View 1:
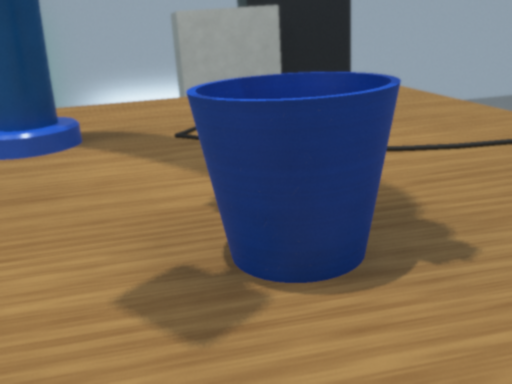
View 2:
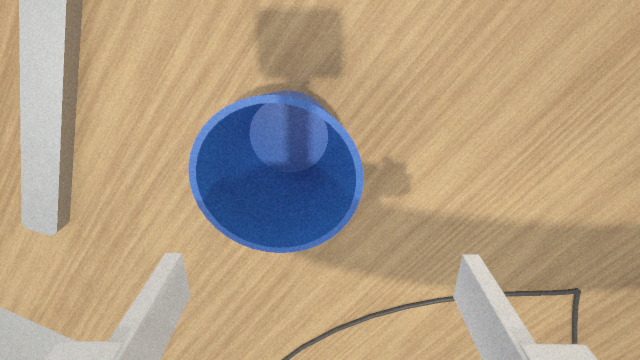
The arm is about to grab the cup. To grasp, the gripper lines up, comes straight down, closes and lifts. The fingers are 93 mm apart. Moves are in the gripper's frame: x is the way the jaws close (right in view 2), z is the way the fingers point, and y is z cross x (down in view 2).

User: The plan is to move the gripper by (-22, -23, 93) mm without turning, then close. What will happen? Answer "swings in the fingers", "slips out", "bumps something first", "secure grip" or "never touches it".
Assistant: secure grip
